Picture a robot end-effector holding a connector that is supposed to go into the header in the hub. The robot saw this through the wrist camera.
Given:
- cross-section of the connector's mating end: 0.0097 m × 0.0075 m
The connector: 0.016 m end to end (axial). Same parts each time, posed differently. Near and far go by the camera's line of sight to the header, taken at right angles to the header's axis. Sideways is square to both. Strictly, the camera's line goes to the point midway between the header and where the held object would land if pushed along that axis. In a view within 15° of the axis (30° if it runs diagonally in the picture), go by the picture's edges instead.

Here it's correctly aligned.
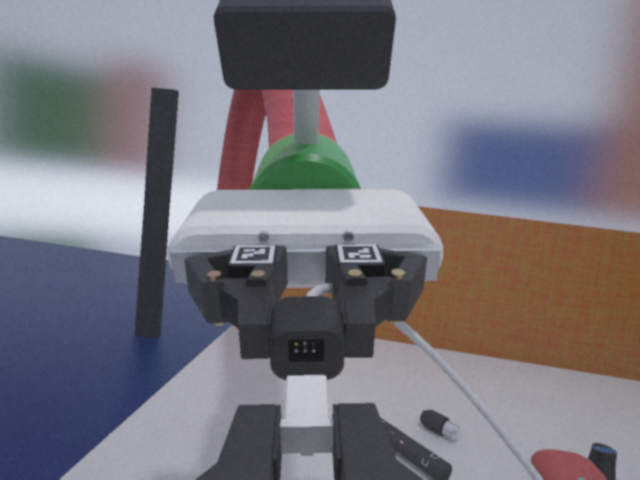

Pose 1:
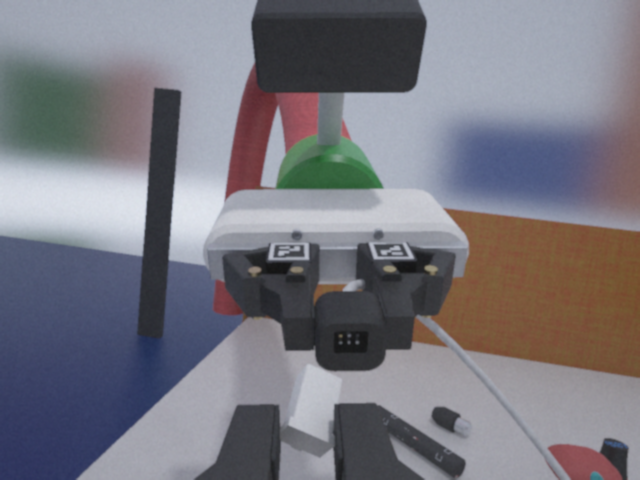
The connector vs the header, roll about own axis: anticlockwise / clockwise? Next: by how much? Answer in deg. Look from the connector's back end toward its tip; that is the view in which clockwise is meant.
26° clockwise
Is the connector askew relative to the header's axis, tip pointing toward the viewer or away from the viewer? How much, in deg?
14° toward
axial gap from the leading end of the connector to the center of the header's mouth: 2.10 cm

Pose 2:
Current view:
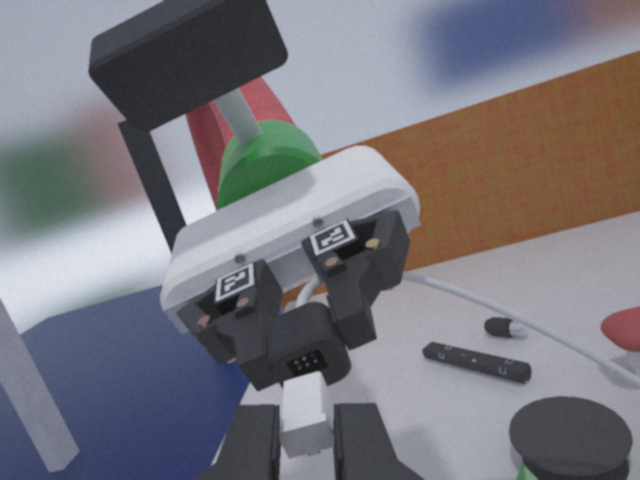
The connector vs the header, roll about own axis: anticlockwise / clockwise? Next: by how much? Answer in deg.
5° clockwise
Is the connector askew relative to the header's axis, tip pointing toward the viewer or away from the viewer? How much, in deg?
5° away
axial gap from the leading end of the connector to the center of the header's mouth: 1.19 cm

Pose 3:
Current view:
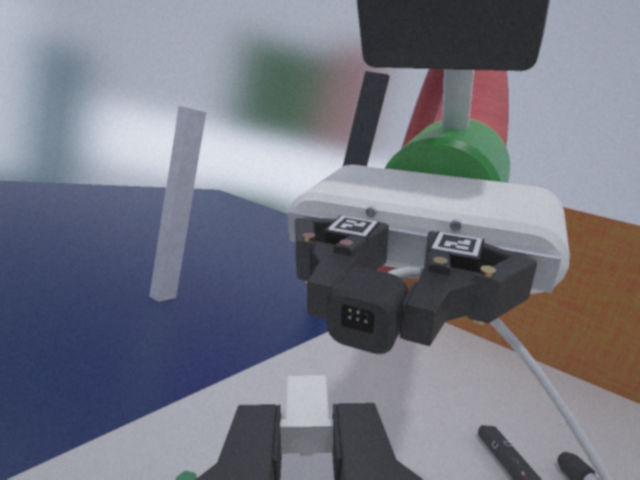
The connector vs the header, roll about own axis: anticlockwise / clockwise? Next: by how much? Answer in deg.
0°
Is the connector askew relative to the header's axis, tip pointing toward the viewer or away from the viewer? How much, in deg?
13° away
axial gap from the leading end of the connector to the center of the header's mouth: 2.58 cm
